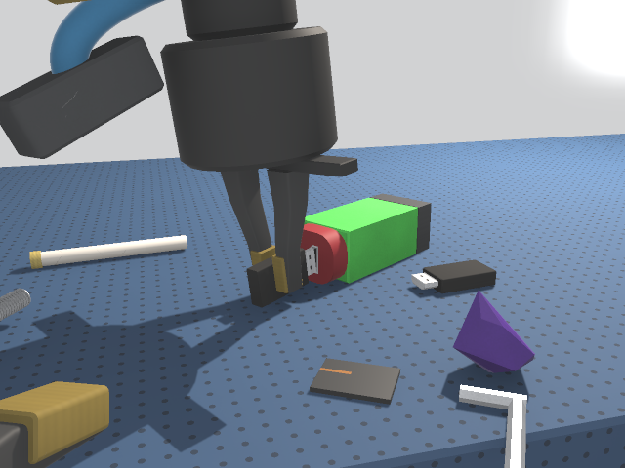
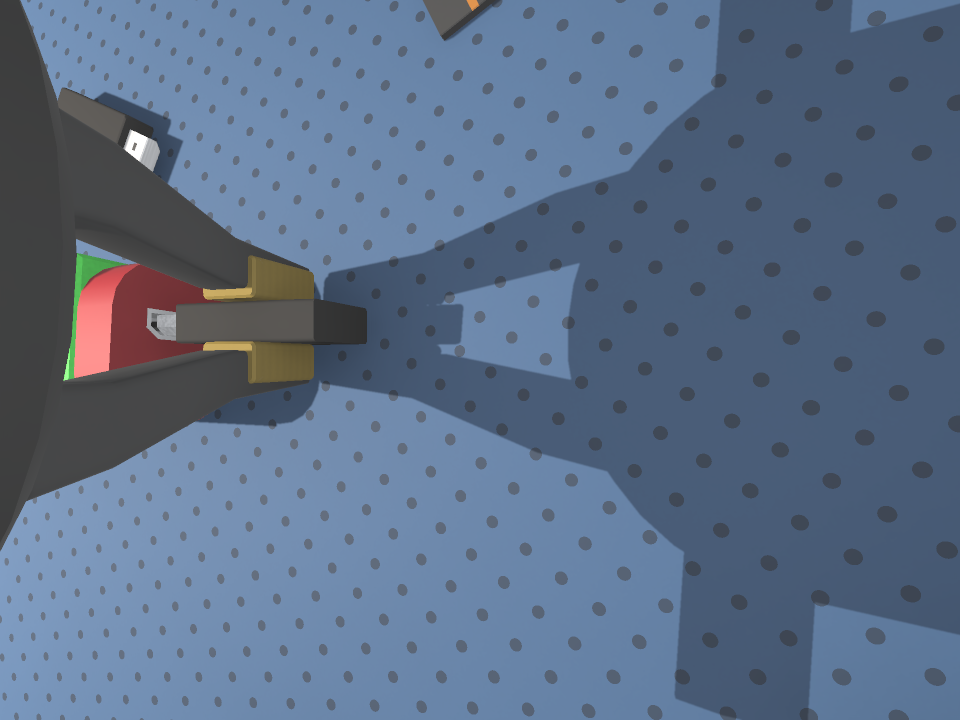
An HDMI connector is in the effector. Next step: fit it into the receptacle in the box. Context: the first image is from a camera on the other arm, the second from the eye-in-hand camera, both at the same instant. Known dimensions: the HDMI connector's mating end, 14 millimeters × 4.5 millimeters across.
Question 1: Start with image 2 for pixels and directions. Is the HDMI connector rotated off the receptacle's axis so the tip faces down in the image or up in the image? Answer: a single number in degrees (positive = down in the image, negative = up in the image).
-1
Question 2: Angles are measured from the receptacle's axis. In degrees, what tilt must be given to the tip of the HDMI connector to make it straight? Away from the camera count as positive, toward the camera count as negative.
+5°
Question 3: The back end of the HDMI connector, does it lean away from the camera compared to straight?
Yes
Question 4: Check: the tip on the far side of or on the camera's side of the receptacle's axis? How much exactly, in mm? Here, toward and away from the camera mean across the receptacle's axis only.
Camera's side, 0.1 mm
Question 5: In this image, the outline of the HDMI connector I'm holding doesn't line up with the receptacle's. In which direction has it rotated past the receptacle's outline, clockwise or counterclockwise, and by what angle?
Counterclockwise, 3°.
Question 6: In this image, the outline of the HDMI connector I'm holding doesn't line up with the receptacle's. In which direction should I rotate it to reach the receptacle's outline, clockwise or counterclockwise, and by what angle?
Clockwise, 3°.
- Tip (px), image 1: (312, 259)
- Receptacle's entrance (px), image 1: (313, 258)
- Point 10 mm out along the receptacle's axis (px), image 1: (301, 263)
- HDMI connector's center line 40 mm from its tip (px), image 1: (260, 285)
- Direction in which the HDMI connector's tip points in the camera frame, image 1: [0.68, -0.31, 0.66]
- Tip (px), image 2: (182, 327)
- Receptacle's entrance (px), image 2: (180, 327)
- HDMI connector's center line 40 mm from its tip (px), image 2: (326, 323)
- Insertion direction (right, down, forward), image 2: [-0.93, 0.01, 0.38]
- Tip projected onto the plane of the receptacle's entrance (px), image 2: (180, 327)
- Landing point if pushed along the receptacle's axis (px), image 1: (313, 258)
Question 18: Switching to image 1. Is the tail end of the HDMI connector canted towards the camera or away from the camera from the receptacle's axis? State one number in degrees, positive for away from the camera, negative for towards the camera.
3
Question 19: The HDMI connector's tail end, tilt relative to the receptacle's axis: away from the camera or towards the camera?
Away
